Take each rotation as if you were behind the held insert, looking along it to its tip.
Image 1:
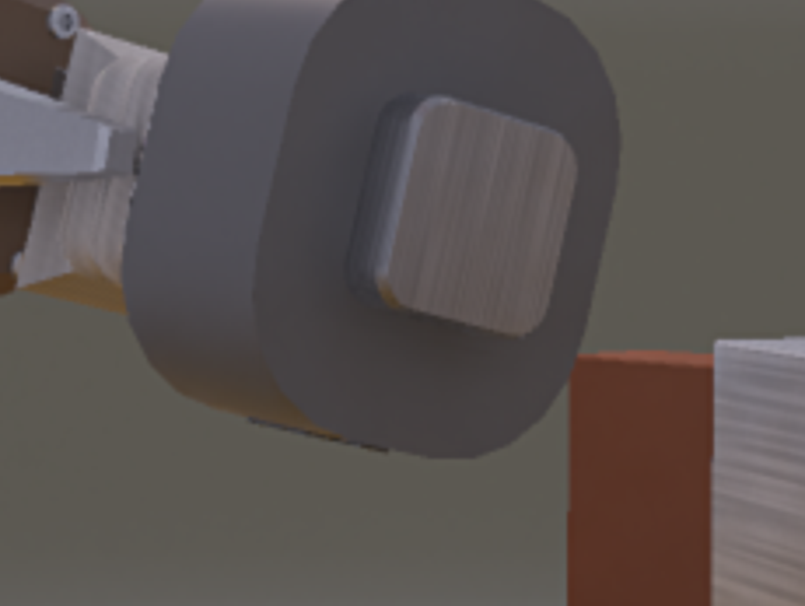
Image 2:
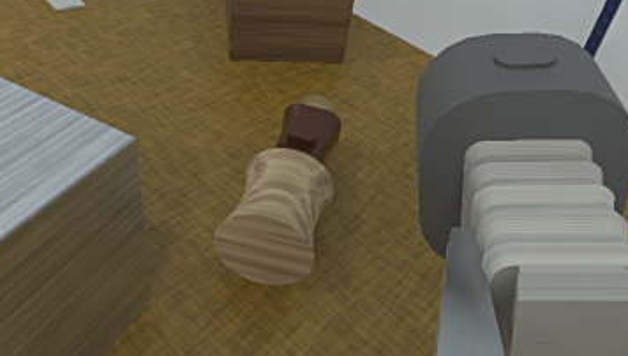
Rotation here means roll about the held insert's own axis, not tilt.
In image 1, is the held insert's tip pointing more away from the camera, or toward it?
toward

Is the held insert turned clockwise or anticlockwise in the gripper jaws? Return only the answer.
anticlockwise
